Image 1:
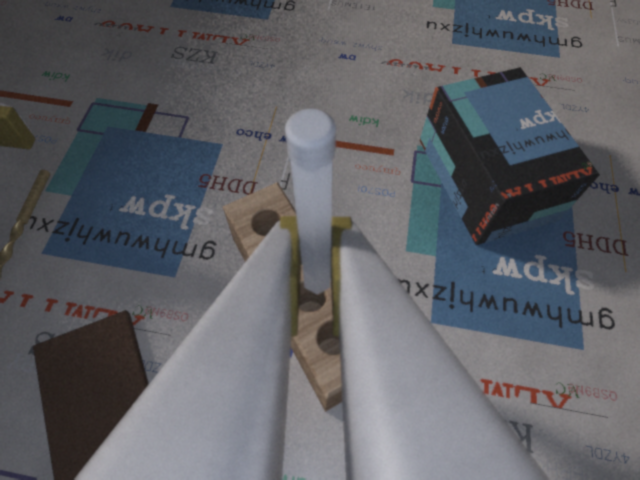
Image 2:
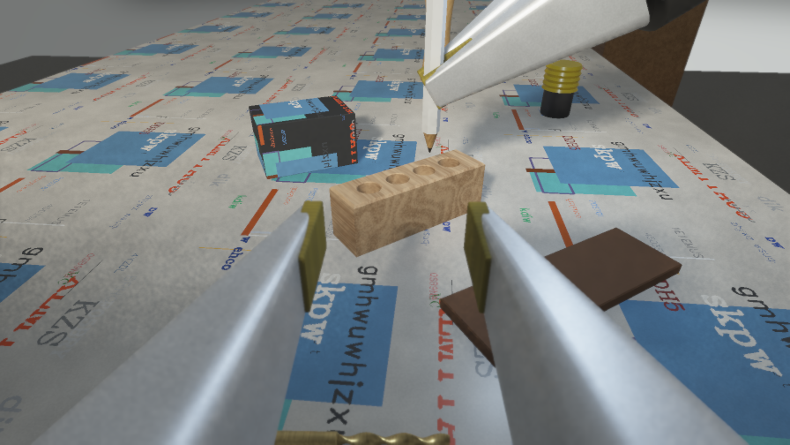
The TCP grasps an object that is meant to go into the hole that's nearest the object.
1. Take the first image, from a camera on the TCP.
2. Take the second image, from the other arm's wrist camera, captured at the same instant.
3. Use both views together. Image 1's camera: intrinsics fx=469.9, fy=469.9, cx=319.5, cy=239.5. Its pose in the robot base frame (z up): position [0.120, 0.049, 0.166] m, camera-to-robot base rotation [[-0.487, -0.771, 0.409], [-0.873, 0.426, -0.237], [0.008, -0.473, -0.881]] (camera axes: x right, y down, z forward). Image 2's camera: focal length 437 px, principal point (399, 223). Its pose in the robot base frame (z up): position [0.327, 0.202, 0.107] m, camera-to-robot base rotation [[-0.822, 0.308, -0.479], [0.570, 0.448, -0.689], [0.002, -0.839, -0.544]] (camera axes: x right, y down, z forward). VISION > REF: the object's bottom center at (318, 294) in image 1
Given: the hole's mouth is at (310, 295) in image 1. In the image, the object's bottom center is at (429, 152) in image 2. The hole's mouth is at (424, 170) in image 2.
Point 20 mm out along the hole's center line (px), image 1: (309, 275)
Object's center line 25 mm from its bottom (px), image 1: (316, 266)
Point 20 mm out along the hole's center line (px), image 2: (425, 138)
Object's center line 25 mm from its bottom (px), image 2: (431, 110)
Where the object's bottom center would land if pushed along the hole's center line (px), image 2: (429, 167)
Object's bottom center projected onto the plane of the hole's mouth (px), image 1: (318, 304)
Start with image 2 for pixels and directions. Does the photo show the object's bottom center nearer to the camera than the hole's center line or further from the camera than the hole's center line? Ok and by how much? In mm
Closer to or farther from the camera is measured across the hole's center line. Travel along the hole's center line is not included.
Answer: 3.7 mm further
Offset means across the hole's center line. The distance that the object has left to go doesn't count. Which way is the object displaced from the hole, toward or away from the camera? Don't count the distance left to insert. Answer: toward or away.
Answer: away
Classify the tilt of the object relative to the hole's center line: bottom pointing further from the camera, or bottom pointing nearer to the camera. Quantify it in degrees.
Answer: 1° further
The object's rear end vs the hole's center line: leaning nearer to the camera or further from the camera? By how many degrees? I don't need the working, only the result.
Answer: 1° nearer
